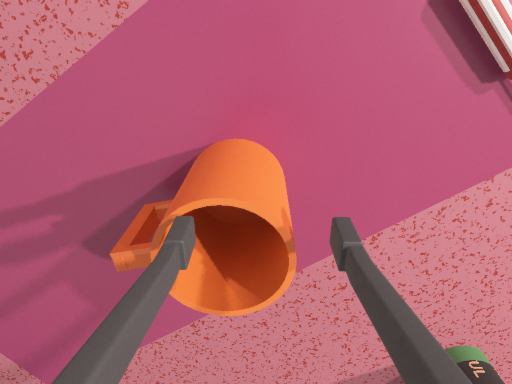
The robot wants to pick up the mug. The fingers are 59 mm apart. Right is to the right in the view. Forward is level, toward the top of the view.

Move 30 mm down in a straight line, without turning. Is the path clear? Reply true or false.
false
